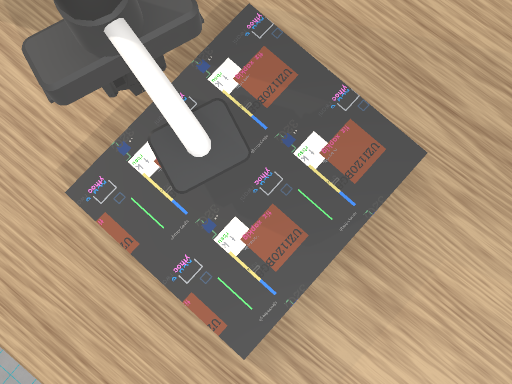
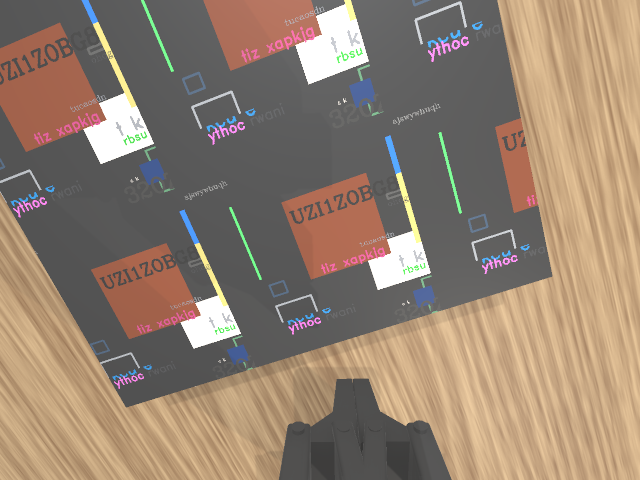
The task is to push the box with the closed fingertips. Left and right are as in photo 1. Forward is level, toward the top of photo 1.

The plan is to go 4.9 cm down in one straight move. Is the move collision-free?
No
